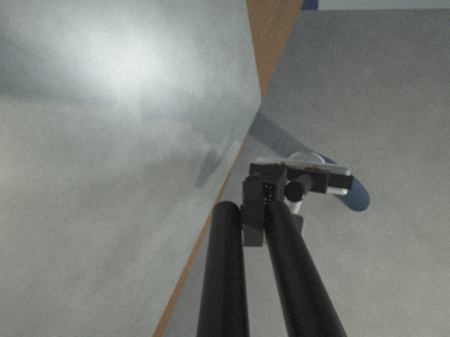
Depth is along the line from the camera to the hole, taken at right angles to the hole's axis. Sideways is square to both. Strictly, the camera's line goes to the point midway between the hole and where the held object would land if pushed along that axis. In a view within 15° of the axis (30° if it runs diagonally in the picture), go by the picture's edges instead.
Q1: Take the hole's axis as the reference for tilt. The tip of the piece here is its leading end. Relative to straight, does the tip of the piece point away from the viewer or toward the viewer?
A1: away

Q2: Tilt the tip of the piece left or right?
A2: Right

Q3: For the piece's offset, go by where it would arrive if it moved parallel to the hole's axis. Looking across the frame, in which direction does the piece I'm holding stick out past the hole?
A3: To the left.

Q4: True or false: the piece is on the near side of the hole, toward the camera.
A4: True
